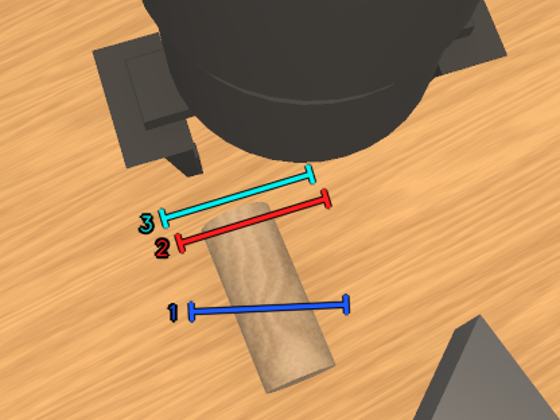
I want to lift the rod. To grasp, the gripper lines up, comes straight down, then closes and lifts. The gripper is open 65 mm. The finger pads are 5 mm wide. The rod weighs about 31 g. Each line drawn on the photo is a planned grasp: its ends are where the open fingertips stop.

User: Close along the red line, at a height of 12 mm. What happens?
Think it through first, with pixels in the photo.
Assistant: Open fingertips: (180, 243) and (326, 198)
Way in: clear.
The fingers overlap it by 19 mm from their tips.
Width at the pads: 29 mm
Once gripped, the pads press on it head-on.
Weight: about 31 g
Center of mass: (267, 297), 35 mm horizontally from the middle of where it's gripped
The pads can hold that.
Answer: It's held firmly, and lifts cleanly.
